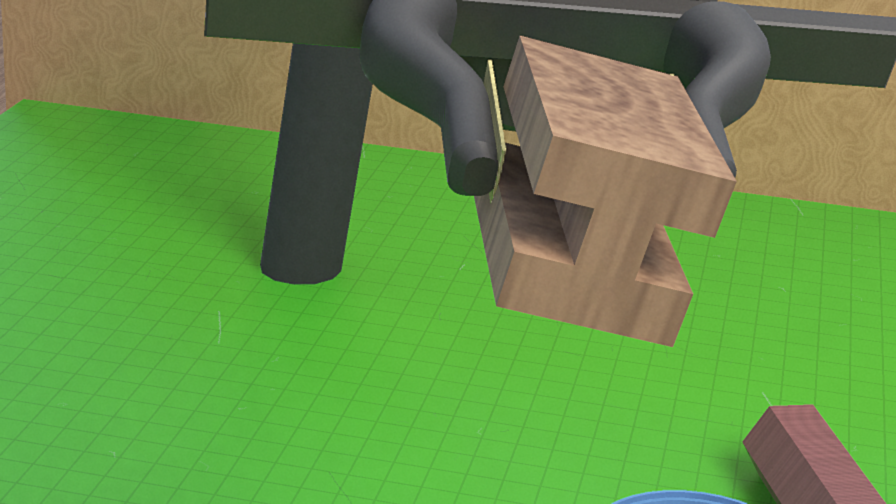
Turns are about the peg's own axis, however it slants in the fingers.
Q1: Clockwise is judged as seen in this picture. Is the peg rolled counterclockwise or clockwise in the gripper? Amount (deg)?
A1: 9 deg clockwise

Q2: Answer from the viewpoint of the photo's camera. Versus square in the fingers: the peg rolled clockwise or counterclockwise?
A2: Clockwise

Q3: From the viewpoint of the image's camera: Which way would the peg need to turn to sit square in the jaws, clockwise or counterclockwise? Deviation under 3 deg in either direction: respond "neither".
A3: Counterclockwise
